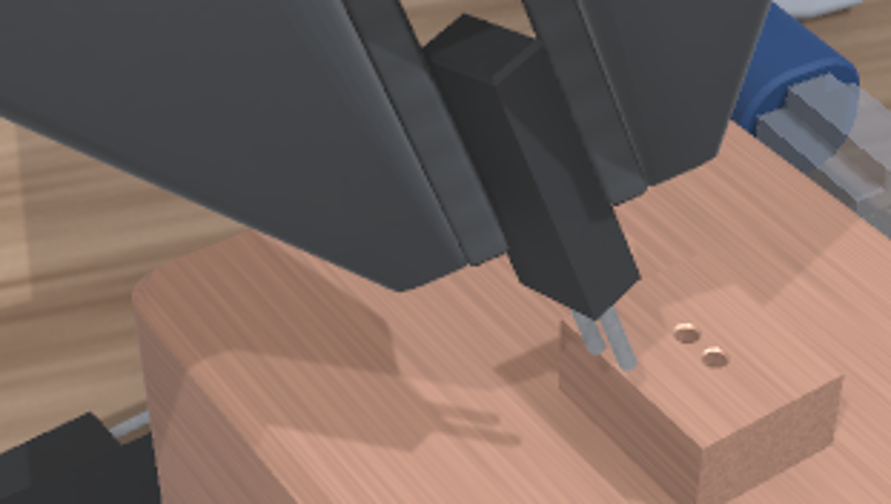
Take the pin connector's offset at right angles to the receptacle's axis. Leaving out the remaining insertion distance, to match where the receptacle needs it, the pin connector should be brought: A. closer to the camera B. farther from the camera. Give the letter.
B
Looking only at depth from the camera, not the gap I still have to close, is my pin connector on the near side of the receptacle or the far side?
It's on the near side.
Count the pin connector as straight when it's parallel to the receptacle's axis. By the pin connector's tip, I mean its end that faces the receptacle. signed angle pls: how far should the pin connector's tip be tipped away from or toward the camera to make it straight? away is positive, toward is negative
-4°
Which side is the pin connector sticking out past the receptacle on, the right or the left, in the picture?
left
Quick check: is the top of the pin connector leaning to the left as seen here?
Yes.
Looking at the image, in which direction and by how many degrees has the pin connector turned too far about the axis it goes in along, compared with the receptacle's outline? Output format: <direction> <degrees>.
counterclockwise 8
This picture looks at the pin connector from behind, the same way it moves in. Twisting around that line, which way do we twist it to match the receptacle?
Clockwise.
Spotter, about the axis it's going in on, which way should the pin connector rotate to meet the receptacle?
Clockwise
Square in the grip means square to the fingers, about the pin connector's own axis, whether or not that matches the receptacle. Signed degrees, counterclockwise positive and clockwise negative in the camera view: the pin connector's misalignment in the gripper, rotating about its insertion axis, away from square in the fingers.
29°
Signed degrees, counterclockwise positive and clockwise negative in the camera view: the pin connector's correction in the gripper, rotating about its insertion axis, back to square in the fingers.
-29°
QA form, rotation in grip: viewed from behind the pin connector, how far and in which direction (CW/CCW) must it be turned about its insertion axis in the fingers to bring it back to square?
29° CW
